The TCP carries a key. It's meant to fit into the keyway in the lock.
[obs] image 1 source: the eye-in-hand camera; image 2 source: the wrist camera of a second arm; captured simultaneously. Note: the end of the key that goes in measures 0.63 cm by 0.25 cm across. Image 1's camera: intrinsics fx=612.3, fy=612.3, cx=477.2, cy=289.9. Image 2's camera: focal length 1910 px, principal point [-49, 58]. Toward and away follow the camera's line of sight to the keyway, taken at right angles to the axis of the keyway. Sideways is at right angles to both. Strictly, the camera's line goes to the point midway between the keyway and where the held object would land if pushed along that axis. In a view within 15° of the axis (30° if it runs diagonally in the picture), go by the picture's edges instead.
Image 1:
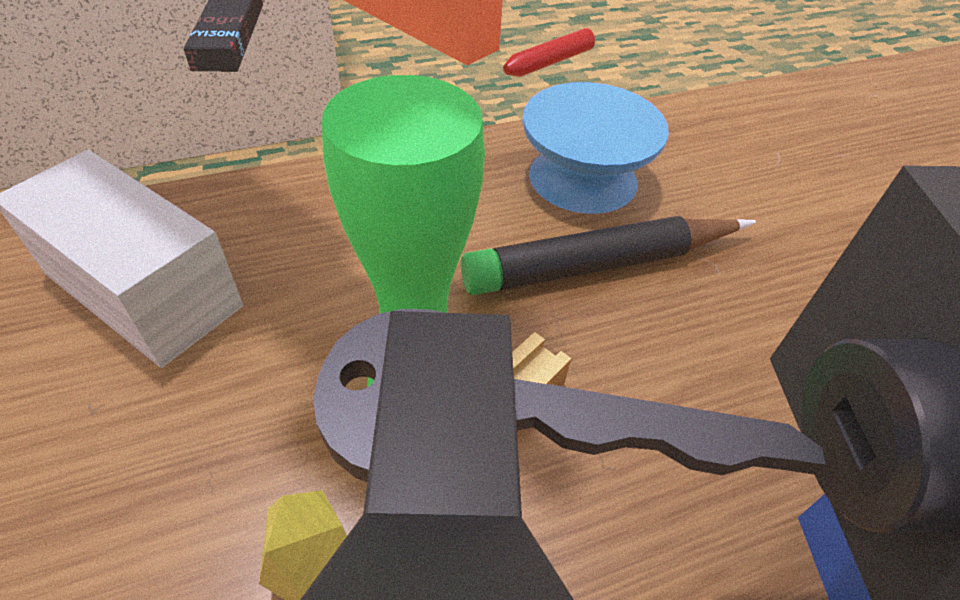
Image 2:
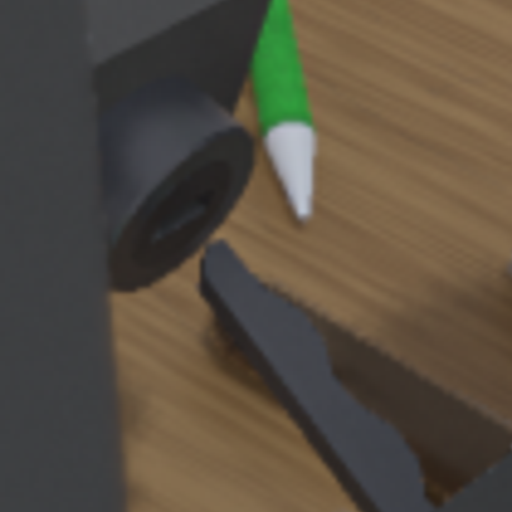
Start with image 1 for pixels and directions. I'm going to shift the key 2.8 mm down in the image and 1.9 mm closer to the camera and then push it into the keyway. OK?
Not yet. That move goes the wrong way. Tilt the key's rear end 10.4 degrees down in the image and 6.1 degrees closer to the camera, pivoting on its tip. Move the key 2.8 mm up in the image and 1.9 mm closer to the camera. Then guide it straight in.
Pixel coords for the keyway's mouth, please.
[853, 432]
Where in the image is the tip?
[818, 461]
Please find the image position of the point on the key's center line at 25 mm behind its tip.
[579, 420]
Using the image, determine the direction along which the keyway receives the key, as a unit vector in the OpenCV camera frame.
[1.00, 0.00, 0.05]
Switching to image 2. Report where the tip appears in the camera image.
[212, 249]
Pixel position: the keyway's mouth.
[183, 214]
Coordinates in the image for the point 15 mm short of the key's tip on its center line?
[307, 375]
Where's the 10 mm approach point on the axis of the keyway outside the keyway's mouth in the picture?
[263, 287]
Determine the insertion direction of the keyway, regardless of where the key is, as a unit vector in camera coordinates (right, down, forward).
[-0.64, -0.59, 0.49]
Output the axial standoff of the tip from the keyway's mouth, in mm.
3.0
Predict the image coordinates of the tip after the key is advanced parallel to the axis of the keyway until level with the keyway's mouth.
[189, 228]
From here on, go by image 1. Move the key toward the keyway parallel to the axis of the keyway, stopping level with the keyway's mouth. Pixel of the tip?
[846, 460]
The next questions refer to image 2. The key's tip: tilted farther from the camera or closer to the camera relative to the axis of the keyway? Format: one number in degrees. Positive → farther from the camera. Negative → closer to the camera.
7.1
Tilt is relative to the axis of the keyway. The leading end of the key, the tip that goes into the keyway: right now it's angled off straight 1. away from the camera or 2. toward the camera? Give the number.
1
